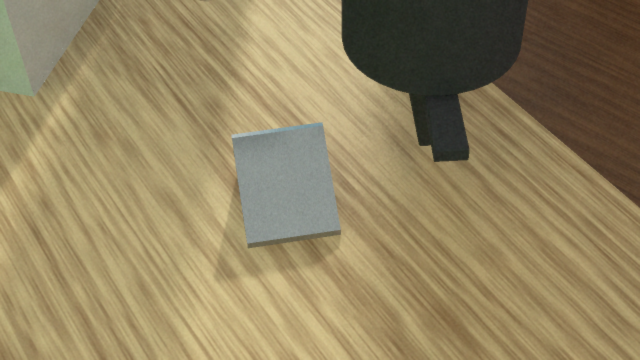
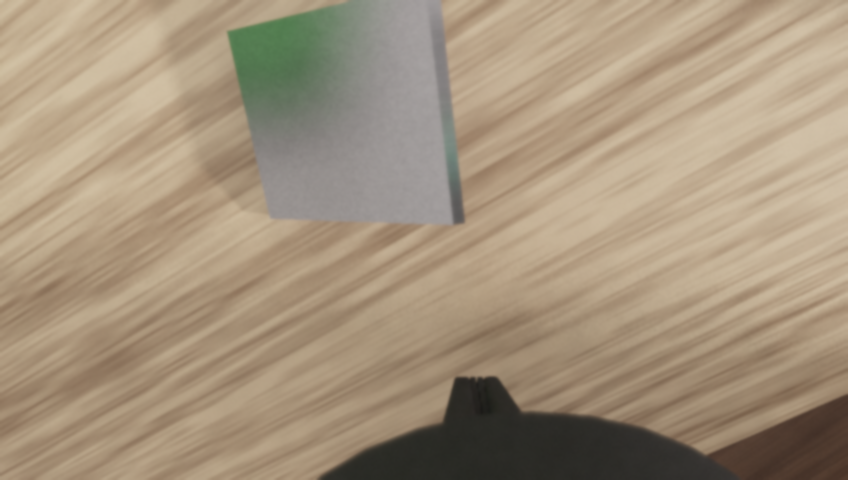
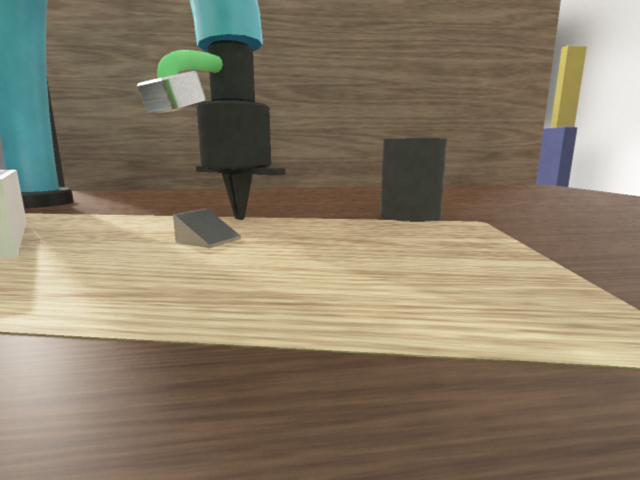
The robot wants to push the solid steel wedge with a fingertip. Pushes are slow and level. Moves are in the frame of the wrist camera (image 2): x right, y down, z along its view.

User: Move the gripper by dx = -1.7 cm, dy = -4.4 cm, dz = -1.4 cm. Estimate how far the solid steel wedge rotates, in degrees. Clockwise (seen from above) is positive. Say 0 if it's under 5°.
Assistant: 0

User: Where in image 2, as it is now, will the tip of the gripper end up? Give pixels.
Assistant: (397, 177)

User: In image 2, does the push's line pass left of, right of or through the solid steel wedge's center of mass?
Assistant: Through it
